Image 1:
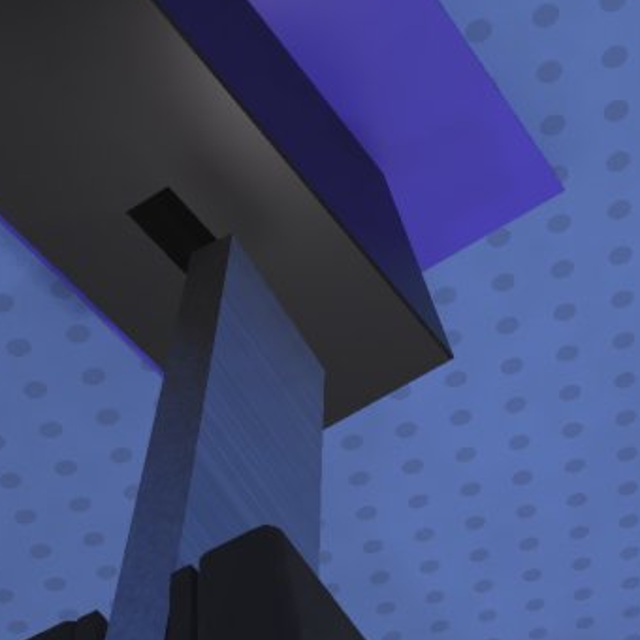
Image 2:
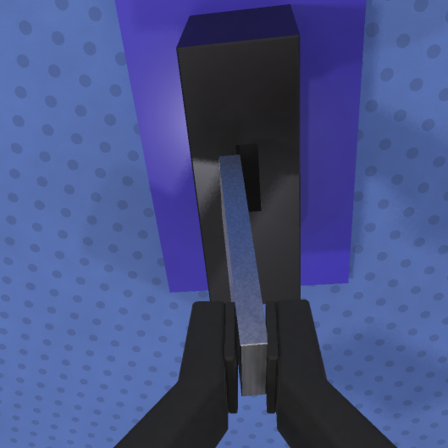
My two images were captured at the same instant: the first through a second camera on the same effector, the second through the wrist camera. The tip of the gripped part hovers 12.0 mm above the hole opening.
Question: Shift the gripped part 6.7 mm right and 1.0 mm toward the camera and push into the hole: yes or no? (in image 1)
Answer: No. That move goes the wrong way. Swing the gripped part's tail end 11° right and 11° away from the camera, pivoting on its tip. Twist it 3° counterclockwise, as seen from its tail end. Move the gripped part 6.7 mm left and 1.0 mm toward the camera. Then guide it straight in.
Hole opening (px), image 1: (197, 253)
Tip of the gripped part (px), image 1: (258, 311)
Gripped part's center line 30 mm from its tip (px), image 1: (239, 475)
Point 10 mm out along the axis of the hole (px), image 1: (205, 304)
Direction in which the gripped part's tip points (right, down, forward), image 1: [0.11, -0.36, 0.93]
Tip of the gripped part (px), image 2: (230, 186)
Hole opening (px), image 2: (249, 179)
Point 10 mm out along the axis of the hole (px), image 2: (249, 193)
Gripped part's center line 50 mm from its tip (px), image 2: (246, 314)
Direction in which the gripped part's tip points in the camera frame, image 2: [-0.05, -0.79, 0.61]
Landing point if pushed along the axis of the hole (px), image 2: (231, 169)
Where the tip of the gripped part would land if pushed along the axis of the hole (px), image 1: (246, 250)
